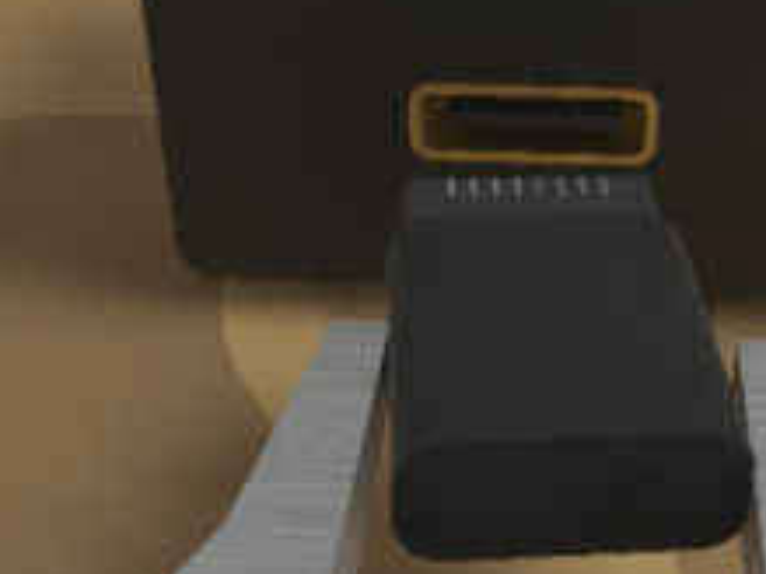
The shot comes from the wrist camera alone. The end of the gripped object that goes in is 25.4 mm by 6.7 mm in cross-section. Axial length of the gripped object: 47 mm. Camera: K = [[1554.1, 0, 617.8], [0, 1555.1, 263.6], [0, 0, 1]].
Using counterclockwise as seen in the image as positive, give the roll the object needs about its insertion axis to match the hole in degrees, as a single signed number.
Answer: 1.7

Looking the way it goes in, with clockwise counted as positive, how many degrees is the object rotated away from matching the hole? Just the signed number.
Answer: +1.7

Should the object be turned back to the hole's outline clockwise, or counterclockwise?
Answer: counterclockwise

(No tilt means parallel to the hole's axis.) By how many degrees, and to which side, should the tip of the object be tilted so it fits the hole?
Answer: 7.4° to the right

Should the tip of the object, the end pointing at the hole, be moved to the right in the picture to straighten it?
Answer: Yes

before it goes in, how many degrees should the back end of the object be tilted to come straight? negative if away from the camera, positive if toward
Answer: -3.0°

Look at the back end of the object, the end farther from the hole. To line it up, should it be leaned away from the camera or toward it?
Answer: Away

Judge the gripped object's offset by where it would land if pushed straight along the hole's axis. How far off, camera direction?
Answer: 3 mm too close to the camera.
